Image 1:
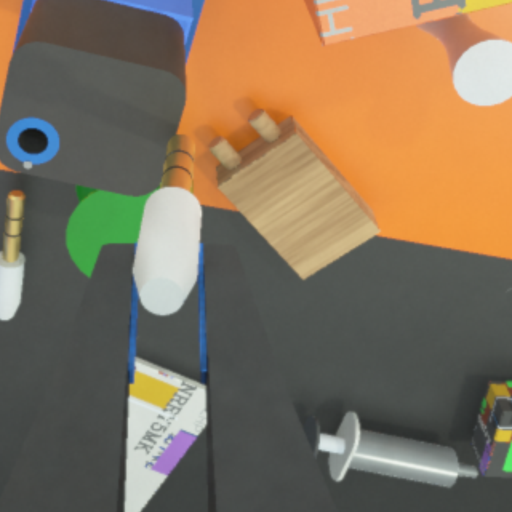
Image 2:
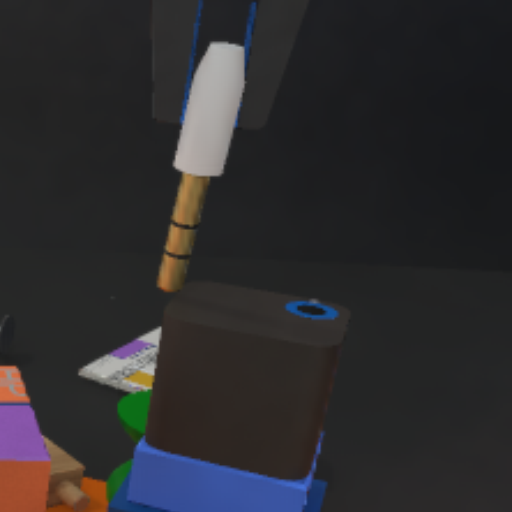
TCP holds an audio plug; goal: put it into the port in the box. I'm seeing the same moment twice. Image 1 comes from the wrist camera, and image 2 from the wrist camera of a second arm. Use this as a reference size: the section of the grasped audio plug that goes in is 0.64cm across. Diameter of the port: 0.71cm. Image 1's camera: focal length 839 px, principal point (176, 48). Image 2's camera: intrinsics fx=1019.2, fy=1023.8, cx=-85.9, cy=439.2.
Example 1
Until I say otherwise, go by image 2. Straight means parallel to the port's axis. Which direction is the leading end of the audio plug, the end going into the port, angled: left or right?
left
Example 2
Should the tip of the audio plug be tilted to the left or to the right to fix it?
The tip should be tilted to the right.
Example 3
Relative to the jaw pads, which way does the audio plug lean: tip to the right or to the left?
left
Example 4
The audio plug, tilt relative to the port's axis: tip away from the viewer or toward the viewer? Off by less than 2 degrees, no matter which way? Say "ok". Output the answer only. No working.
away
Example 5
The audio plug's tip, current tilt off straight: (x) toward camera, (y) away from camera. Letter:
y
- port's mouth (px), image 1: (33, 141)
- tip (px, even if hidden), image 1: (181, 145)
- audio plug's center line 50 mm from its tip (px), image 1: (165, 271)
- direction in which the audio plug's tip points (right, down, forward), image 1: [0.06, -0.33, 0.94]
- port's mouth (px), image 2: (311, 310)
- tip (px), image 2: (168, 288)
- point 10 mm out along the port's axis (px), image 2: (320, 270)
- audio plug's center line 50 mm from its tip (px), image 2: (219, 79)
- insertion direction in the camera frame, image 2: [-0.04, 0.89, 0.45]
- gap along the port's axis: 1.9 mm
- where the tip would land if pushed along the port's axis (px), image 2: (167, 295)
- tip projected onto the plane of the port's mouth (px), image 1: (181, 140)
